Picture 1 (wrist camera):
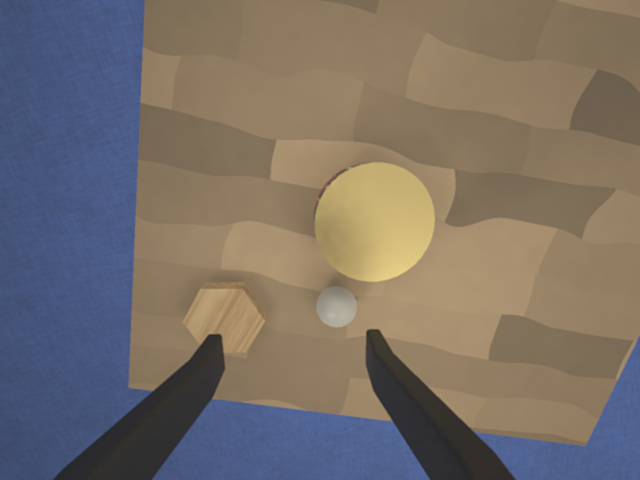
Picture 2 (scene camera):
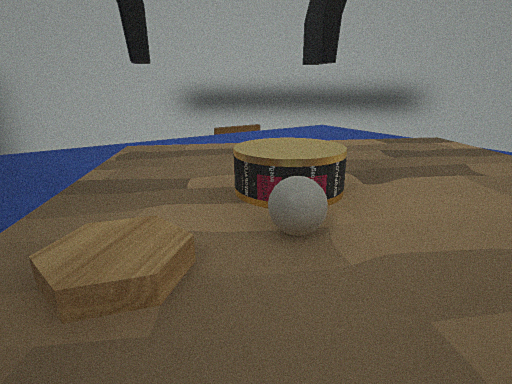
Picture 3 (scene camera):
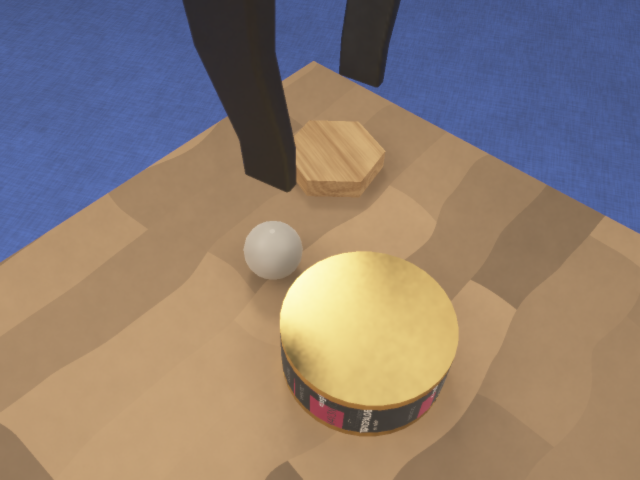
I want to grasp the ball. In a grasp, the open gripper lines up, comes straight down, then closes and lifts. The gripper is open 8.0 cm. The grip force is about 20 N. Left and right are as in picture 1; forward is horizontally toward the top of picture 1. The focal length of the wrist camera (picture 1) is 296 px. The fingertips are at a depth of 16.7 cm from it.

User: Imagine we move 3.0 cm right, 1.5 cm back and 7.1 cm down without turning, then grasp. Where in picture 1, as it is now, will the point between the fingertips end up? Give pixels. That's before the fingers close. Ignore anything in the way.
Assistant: (336, 313)

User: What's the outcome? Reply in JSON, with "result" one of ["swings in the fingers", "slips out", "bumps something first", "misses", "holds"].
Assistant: {"result": "holds"}

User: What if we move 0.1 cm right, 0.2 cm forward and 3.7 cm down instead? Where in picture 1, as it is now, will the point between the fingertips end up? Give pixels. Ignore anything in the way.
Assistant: (299, 314)

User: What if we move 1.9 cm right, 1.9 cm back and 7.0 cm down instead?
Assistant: (323, 318)
